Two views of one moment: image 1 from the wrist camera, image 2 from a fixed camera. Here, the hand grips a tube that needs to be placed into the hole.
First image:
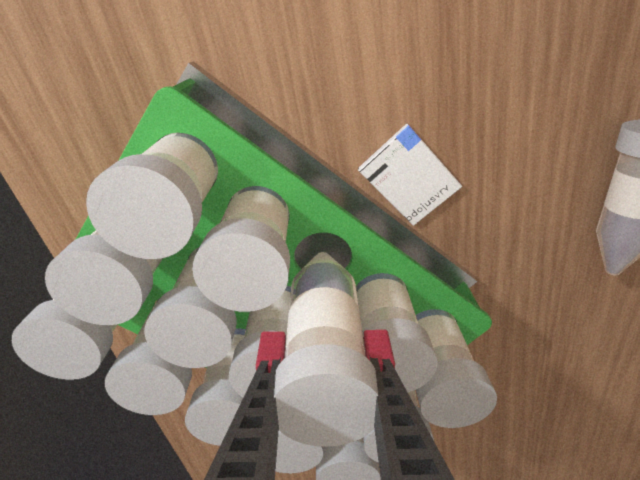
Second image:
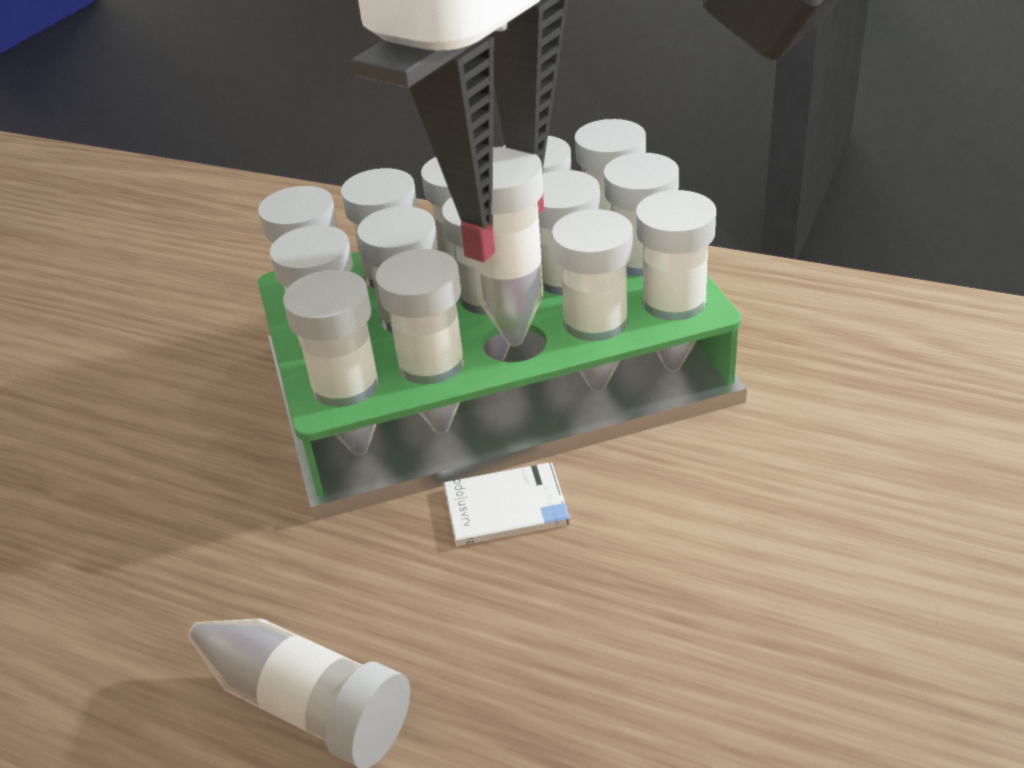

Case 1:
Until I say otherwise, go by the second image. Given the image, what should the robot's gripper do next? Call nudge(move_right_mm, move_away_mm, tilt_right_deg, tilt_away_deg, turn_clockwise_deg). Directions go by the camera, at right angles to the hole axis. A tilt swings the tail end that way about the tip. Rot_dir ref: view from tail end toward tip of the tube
nudge(-0.1, -0.2, 0, 0, 0)
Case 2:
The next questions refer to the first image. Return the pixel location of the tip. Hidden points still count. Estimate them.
(322, 258)
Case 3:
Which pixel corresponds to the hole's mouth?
(323, 258)
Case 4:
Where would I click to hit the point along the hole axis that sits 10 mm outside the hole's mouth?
(323, 269)
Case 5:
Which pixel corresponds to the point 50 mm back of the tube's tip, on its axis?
(324, 328)
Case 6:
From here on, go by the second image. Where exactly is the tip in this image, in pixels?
(514, 341)
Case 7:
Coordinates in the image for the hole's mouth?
(514, 342)
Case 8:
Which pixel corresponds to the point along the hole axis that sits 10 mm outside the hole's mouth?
(512, 323)
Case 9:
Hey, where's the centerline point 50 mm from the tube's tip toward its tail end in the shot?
(505, 245)
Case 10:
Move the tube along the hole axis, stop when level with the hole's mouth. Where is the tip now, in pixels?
(514, 341)
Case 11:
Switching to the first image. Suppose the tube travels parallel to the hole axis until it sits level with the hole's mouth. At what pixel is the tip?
(322, 258)
